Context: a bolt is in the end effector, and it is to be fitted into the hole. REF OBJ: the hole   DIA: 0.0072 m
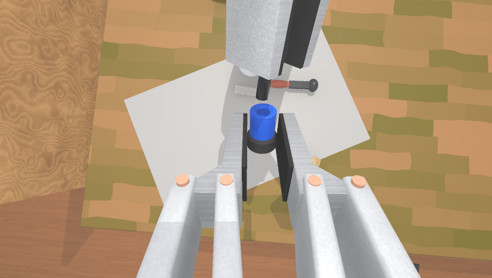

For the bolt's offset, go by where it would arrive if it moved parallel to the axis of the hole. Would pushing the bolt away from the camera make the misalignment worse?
No
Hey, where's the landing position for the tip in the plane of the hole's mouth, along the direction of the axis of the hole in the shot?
(260,112)
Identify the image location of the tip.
(261,98)
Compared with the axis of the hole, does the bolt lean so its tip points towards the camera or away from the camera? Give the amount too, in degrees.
Towards, 4 degrees
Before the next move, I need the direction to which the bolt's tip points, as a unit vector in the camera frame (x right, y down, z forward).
[-0.11, 0.79, 0.60]
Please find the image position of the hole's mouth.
(263,109)
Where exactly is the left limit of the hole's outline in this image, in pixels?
(256,109)
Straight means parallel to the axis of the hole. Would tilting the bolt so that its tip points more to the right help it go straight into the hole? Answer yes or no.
yes
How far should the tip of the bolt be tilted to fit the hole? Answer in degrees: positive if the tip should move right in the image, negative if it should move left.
+6°
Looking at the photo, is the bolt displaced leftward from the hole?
Yes
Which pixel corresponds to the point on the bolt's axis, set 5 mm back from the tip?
(263,88)
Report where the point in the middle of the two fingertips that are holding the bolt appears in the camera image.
(268,63)
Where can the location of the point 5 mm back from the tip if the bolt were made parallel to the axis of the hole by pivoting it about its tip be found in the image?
(262,88)
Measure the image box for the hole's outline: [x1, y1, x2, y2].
[256, 106, 270, 113]
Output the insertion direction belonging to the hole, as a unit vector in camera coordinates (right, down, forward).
[0.00, 0.76, 0.65]
